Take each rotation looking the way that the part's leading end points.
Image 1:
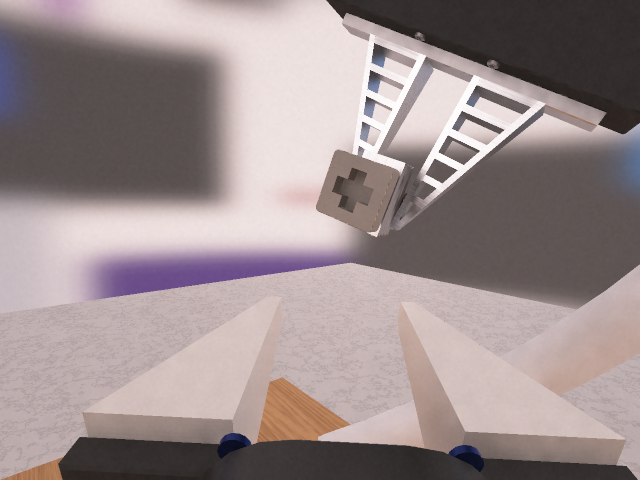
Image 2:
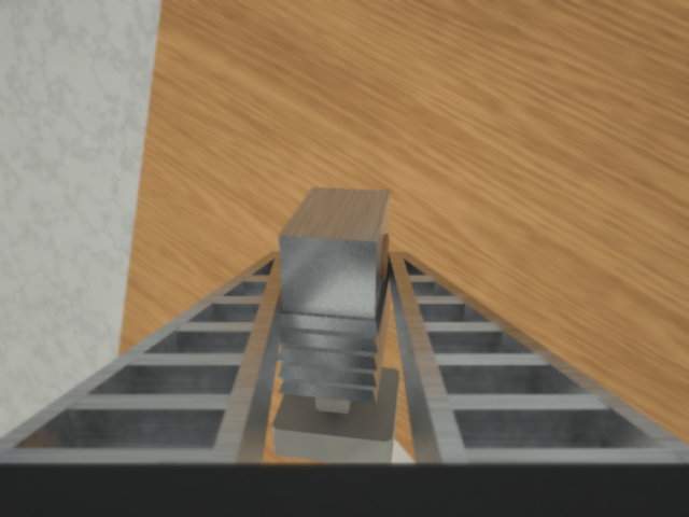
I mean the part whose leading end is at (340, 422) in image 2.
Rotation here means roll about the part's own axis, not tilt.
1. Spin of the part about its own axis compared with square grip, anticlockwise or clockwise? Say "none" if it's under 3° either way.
clockwise
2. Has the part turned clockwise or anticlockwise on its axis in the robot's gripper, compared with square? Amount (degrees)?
9° clockwise
